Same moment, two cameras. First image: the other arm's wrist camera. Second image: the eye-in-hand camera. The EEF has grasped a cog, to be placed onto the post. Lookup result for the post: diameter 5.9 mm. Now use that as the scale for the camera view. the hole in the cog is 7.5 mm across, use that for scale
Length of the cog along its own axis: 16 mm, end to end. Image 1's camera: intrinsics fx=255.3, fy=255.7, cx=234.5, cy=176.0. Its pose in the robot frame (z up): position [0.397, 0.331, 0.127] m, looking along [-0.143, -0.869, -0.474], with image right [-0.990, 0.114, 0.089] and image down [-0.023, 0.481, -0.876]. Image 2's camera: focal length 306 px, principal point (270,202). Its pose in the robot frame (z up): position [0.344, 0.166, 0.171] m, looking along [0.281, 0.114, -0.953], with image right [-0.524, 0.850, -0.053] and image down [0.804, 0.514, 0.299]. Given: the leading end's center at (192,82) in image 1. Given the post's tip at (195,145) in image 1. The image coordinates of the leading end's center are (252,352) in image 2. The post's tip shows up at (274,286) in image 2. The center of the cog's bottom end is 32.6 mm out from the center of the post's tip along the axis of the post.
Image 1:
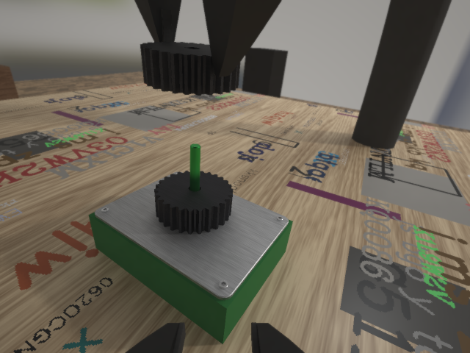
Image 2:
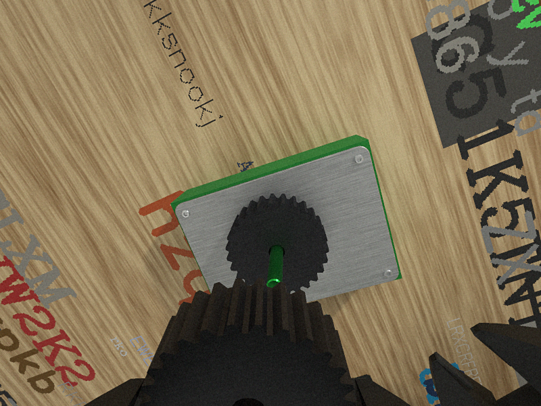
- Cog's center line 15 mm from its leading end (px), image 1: (192,49)
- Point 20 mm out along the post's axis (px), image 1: (196,109)
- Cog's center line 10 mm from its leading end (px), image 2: (249,386)
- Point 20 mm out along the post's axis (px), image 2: (271,322)
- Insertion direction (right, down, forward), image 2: [0.05, -0.30, 0.95]
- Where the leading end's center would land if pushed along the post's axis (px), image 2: (261,285)
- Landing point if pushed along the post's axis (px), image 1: (191,142)
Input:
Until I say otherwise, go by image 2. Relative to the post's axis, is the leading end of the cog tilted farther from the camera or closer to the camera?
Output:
Closer
